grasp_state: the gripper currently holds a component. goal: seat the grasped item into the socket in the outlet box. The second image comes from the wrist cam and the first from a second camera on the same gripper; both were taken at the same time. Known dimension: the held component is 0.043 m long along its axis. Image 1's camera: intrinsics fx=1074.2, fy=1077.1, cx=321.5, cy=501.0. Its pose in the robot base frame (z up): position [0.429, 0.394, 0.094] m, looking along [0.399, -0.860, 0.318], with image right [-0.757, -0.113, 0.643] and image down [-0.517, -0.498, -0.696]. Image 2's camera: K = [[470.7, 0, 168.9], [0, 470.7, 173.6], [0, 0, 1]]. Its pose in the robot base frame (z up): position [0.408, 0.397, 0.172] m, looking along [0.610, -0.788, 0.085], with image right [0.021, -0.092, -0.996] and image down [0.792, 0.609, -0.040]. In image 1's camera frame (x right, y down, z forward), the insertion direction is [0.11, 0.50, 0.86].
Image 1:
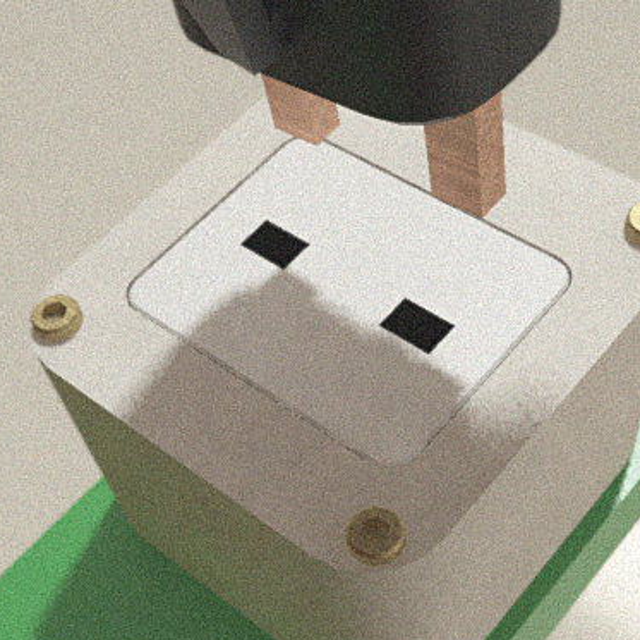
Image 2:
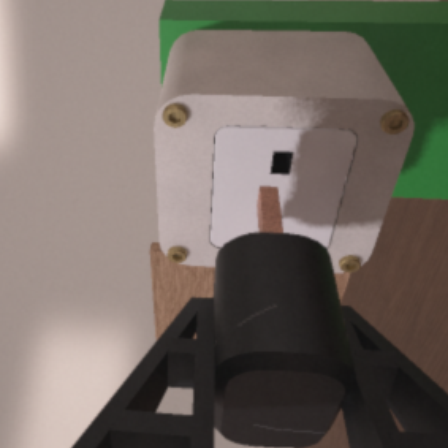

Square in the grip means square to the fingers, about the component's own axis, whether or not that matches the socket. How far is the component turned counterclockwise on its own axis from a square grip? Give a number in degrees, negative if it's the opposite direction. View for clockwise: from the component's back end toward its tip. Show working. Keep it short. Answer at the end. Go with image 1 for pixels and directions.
Across its tip, its midline runs from (373, 174) to (396, 151)
Square in the fingers, that would run from (373, 174) to (396, 151)
So it's rolled about 0°
Answer: 0
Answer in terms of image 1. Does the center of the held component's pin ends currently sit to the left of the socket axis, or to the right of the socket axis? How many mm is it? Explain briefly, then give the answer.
Tip at (385, 163), socket at (343, 283)
Gap along the axis ≈ 16.2 mm
Pushed straight in, it lands at (393, 267)
Its miss has a component of 51.7 px right
Scale that way ≈ 8.43 px/mm
Offset = 51.7 / 8.43 = 6.1 mm
Answer: Right, 6.1 mm
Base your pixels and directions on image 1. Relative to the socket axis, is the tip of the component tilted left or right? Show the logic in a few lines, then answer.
Tip at (385, 163)
10 mm back along its center line: (372, 82)
If it were straight, that would be at (378, 84)
The difference has a component of 6.3 px left
At about 10.23 px/mm, that's 6.3 / 10.23 = 0.6 mm
Its back end leans asin(0.6 / 10) = 3° that way, so its tip points right
Answer: Right
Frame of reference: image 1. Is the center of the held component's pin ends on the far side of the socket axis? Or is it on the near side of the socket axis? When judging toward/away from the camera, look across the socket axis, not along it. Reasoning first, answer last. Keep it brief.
Image 1: tip at (385, 163), socket at (343, 283)
Image 2: tip at (261, 227), socket at (276, 195)
Let g be the gap along the axis, d the offset away from image 1's camera, and s the offset to the right in image 1
s ≈ 6.1 mm
In image 1 it looks 11.7 mm out along the axis: 0.67 g + 0.75 d - 0.03 s = 11.7
In image 2 it looks -4.4 mm across the axis (right is positive): -0.85 d - 0.52 s = -4.4
Solving: g = 16.1 mm, d = 1.4 mm
Answer: Far side
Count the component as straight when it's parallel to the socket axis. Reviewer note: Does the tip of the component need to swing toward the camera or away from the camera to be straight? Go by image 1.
The tip needs to swing 3° away from the camera.
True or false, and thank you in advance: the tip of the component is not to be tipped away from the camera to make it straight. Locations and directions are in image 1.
False
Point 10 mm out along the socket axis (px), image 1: (334, 222)
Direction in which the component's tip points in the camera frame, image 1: [0.18, 0.53, 0.83]
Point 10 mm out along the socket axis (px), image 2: (280, 221)
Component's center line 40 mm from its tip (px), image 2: (275, 396)
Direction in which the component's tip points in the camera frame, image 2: [0.08, -0.67, 0.74]
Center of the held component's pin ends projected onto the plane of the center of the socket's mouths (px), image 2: (258, 185)
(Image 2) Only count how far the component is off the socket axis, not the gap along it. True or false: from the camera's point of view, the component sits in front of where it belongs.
True
